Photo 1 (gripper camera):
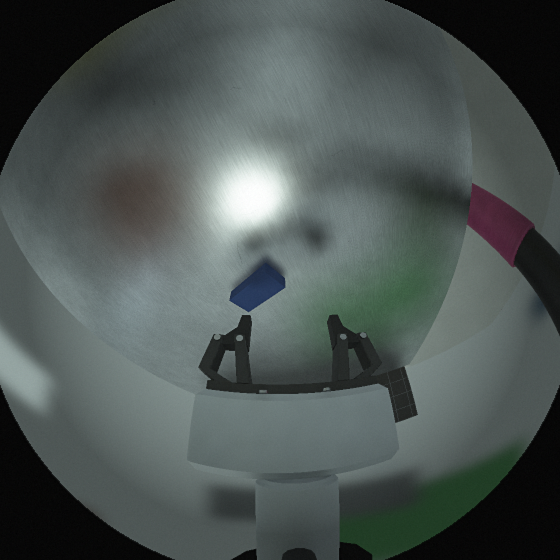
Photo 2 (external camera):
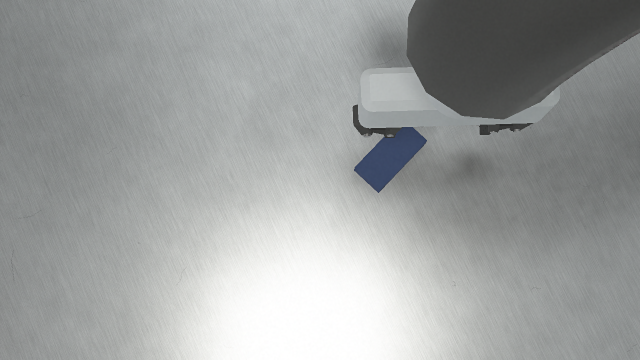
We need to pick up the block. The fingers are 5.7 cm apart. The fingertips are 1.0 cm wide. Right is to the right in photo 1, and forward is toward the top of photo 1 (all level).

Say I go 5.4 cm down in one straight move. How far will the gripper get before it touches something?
About 3.4 cm
